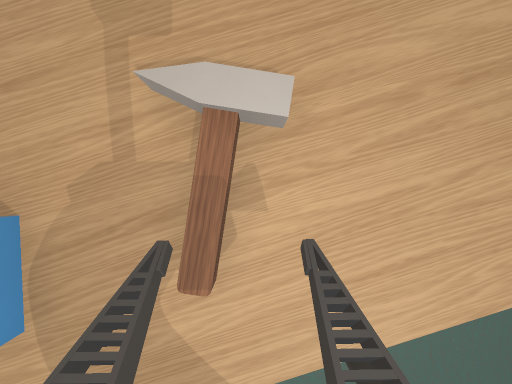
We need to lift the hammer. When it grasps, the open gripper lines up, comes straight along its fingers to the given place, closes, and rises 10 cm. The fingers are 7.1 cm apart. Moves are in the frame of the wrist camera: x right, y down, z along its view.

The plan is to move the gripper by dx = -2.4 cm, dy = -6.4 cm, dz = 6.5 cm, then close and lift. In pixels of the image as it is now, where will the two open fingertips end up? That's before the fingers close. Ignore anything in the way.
(173, 149) and (257, 149)

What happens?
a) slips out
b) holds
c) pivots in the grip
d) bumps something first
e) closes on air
c
